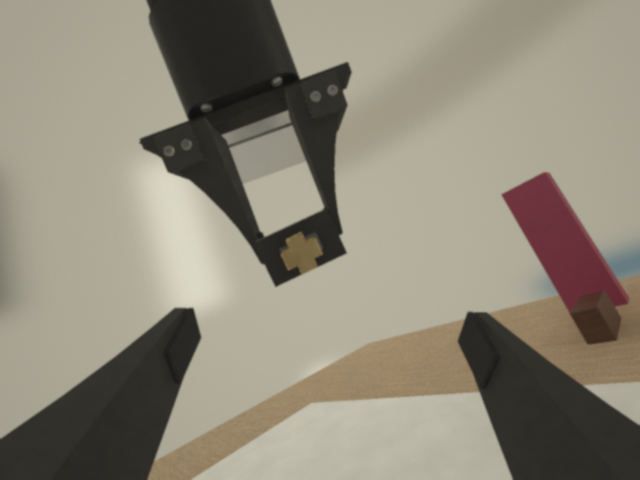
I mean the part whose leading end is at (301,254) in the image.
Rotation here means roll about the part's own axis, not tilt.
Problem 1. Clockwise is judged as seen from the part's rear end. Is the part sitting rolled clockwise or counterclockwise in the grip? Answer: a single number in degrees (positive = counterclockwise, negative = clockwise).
-4
